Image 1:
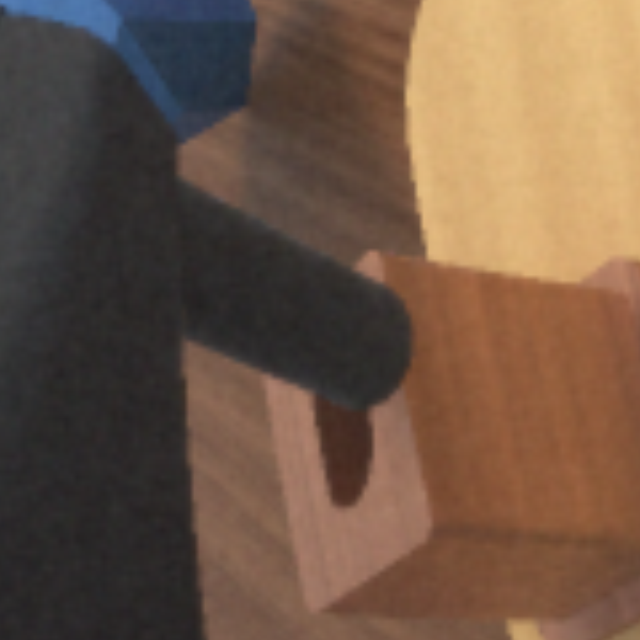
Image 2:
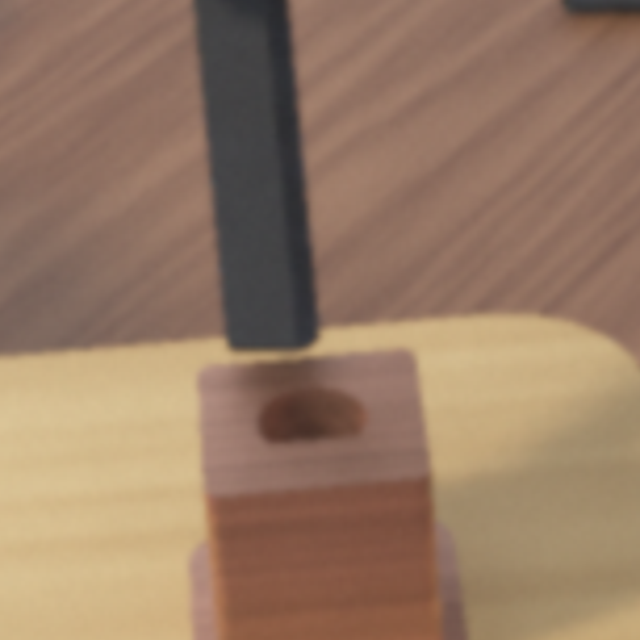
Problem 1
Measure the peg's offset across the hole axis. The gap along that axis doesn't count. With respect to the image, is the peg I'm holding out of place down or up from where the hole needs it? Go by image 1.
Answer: up
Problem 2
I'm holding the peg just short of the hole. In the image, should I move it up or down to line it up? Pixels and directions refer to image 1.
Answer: down
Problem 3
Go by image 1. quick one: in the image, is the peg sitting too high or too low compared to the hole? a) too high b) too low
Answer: a
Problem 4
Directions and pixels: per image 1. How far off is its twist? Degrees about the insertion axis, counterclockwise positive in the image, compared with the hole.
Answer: -27
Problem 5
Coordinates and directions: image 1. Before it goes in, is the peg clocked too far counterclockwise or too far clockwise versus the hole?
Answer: clockwise
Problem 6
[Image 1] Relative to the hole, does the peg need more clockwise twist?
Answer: No.
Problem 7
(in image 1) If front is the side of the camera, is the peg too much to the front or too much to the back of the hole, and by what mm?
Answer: Too much to the front, 6.0 mm.
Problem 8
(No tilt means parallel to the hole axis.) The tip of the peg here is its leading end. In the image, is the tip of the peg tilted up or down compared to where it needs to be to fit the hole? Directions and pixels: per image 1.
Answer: down
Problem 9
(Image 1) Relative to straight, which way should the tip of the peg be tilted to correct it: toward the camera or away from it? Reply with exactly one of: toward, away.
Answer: toward
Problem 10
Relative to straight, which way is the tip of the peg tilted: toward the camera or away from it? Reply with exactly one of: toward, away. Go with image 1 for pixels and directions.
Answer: away
